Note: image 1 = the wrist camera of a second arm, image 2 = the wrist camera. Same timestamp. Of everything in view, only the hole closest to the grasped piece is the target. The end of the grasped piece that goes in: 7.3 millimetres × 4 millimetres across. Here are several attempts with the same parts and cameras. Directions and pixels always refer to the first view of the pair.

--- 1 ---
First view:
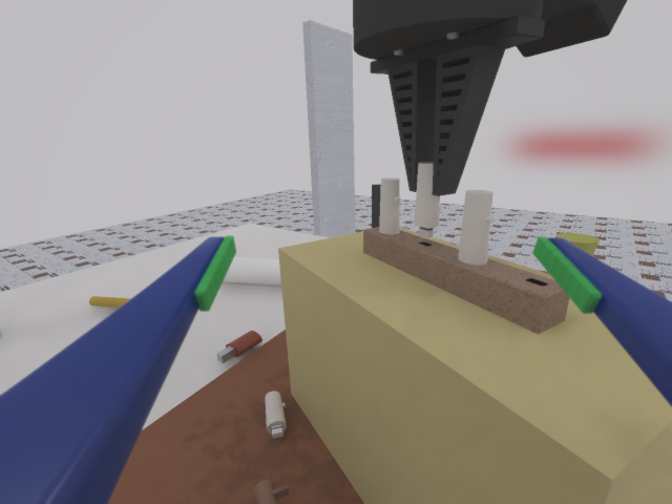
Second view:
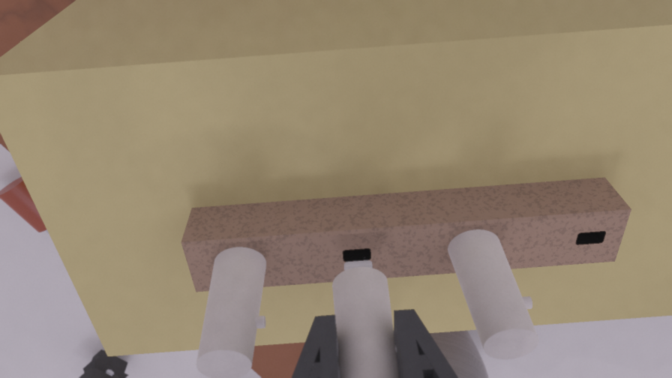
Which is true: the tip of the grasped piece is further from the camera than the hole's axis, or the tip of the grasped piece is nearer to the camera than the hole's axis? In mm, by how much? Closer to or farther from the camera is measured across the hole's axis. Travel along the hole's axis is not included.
0 mm

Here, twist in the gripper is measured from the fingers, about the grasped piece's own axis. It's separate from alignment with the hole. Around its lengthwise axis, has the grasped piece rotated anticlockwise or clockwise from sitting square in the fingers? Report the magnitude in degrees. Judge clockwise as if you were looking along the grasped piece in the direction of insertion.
0°

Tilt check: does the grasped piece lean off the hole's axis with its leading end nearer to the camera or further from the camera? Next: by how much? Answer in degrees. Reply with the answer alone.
0°

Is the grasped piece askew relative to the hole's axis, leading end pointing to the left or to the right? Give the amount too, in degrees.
0°

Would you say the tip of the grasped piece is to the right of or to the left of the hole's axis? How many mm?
0 mm

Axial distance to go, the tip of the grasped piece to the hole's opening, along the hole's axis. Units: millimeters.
4 mm

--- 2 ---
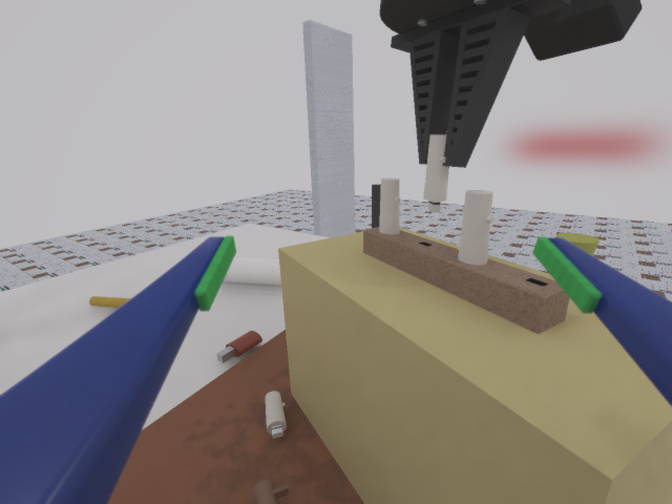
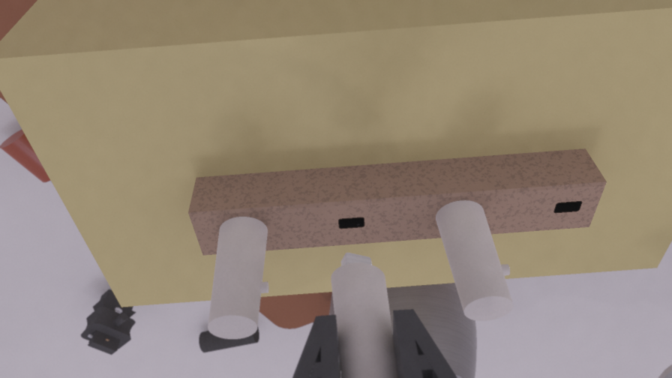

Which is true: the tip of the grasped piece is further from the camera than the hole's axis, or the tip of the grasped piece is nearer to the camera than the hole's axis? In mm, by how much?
Further, 3 mm

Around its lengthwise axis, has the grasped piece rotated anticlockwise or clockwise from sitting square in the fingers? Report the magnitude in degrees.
Clockwise, 24°

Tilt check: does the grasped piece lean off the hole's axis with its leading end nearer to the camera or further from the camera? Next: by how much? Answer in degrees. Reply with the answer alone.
Nearer, 1°

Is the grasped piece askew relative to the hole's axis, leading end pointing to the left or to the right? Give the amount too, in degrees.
Left, 2°

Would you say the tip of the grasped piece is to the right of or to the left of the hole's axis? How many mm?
Right, 3 mm

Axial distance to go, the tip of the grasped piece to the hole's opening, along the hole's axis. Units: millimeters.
18 mm

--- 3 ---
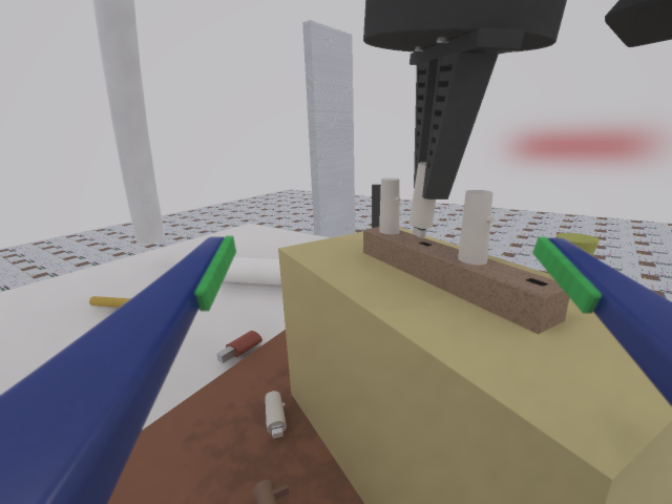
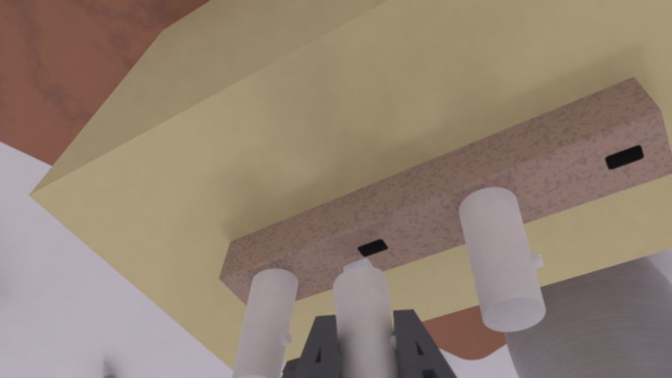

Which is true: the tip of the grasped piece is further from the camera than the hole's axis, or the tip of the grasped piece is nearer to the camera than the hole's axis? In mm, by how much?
Further, 3 mm

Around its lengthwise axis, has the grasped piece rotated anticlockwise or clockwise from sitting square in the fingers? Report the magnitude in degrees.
Anticlockwise, 23°

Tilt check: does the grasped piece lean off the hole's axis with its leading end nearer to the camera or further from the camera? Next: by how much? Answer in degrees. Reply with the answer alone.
Further, 5°

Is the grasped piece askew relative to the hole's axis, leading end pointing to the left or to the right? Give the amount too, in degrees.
Left, 5°

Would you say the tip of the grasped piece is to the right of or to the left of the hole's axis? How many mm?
Left, 4 mm

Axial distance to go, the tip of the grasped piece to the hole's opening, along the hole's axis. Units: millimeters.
4 mm
